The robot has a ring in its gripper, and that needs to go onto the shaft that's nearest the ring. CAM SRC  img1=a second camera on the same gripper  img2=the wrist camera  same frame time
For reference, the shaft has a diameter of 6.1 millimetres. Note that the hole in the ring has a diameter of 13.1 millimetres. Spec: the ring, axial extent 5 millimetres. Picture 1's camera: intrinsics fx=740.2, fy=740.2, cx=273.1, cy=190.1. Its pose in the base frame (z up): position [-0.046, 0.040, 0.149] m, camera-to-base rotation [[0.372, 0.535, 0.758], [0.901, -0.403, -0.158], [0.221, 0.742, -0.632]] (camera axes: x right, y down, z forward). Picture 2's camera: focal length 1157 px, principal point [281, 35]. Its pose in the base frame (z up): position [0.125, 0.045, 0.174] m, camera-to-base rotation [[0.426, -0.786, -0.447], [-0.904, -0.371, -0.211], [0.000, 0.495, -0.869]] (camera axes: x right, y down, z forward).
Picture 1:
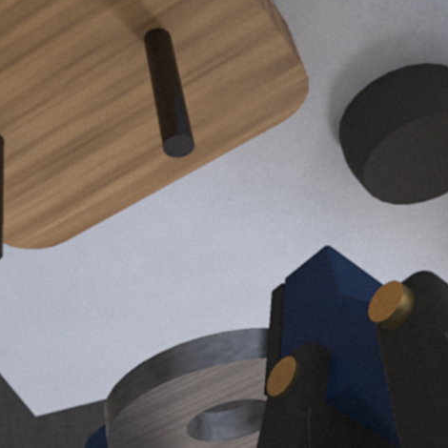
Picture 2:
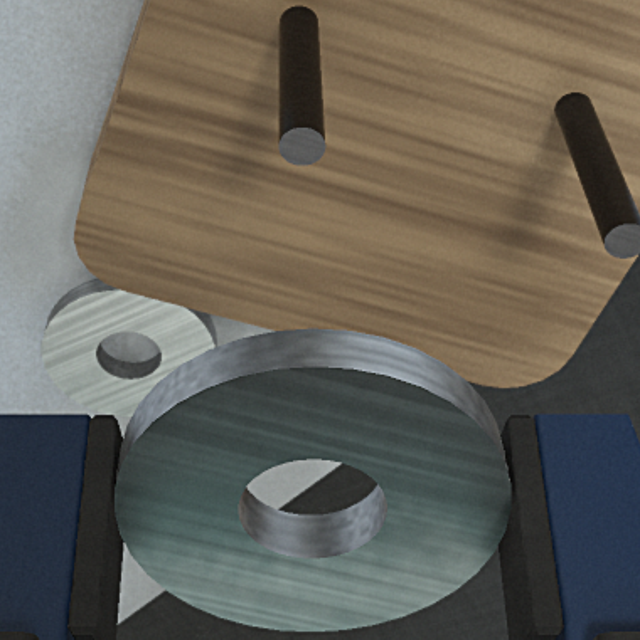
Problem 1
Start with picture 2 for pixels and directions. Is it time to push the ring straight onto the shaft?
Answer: Yes. It's lined up and straight, so slide it straight on.
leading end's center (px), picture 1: [226, 391]
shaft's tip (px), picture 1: [178, 146]
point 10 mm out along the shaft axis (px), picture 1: [186, 185]
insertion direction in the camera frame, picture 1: [-0.22, -0.74, 0.63]
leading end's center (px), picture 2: [311, 467]
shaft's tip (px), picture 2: [302, 146]
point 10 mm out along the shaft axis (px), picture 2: [303, 194]
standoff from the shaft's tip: 51 mm
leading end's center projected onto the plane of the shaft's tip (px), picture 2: [302, 147]
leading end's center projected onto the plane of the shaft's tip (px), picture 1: [178, 146]
